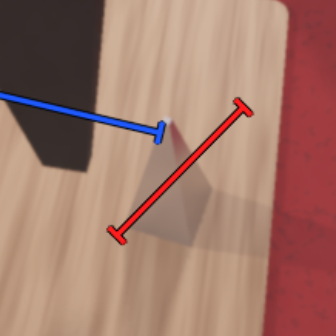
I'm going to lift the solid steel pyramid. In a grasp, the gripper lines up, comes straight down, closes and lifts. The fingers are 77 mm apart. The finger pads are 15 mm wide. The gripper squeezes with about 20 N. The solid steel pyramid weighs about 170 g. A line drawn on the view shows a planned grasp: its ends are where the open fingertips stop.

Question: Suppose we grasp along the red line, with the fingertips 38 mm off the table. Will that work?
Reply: Yes
